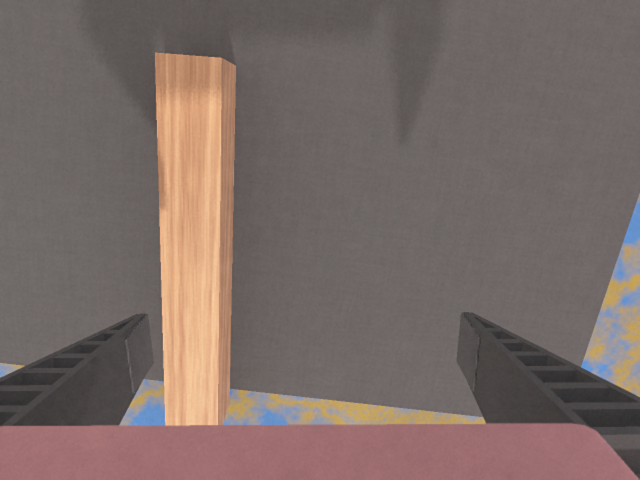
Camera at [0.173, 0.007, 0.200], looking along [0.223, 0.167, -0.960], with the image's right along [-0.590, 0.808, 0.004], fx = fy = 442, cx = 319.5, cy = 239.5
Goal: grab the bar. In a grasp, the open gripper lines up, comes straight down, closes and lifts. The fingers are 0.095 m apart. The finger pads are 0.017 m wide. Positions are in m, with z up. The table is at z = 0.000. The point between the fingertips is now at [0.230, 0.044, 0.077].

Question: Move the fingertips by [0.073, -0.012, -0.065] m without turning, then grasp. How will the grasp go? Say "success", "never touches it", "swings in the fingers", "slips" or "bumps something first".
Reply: success

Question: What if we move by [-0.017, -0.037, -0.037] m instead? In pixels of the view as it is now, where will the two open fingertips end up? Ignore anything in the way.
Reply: [124, 202] and [383, 201]
